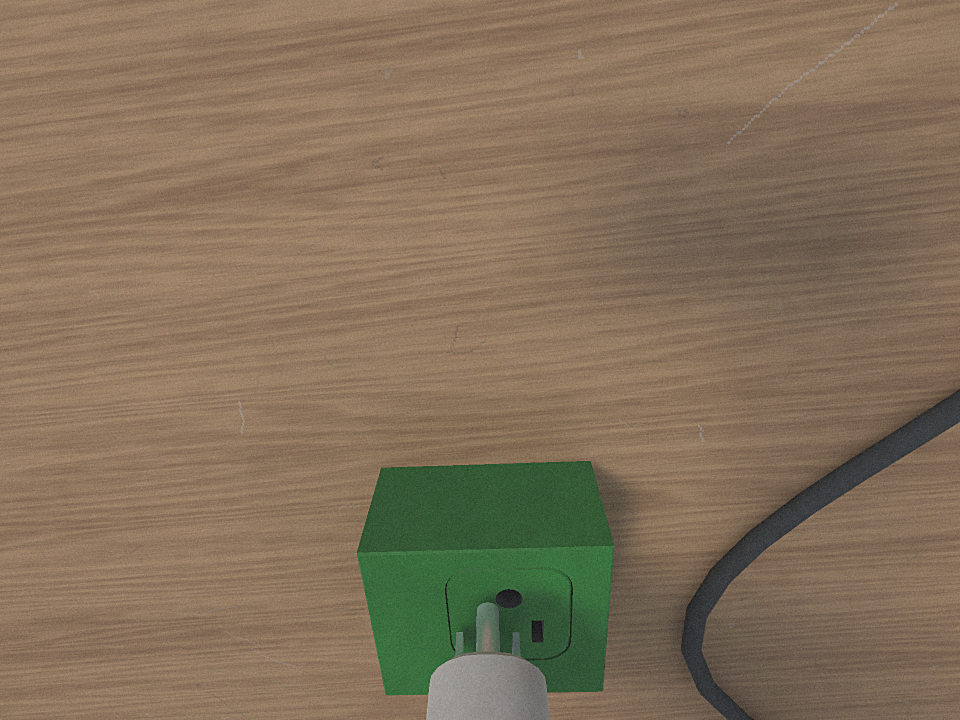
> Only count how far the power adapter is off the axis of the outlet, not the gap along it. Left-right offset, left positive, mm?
5.0 mm
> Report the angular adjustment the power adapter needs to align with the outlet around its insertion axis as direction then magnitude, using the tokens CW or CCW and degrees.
CCW 3
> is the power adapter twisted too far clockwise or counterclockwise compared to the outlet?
clockwise
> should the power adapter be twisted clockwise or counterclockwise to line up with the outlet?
counterclockwise
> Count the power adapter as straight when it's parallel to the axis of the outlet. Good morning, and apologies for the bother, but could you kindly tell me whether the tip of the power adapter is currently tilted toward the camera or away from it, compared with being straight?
Toward
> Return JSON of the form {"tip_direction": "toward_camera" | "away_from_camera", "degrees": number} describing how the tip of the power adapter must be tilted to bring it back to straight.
{"tip_direction": "away_from_camera", "degrees": 2}
